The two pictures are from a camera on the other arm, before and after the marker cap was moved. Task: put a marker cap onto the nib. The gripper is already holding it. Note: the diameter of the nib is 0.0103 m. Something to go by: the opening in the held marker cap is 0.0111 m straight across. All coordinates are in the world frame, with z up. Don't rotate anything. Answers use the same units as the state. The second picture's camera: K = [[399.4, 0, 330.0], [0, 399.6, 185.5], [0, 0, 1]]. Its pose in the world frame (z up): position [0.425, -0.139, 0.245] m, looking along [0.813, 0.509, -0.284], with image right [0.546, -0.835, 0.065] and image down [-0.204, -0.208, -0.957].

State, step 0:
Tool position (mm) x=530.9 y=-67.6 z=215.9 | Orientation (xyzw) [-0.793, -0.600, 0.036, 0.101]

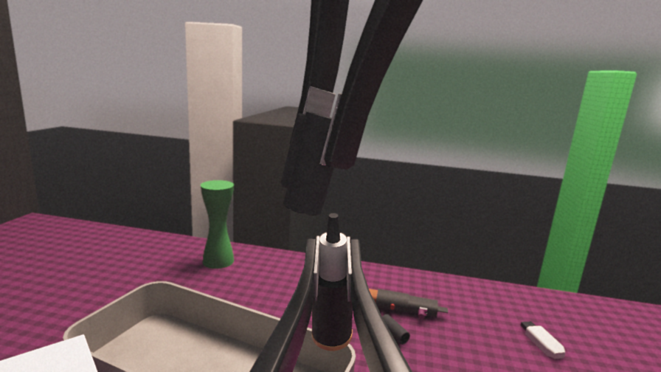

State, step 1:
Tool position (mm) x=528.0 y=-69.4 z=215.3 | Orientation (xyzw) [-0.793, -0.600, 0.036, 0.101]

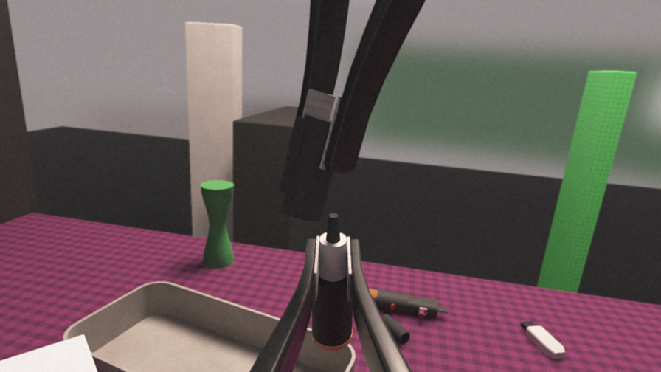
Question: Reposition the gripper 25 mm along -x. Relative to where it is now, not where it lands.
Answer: x=-25.0 y=0.0 z=0.0
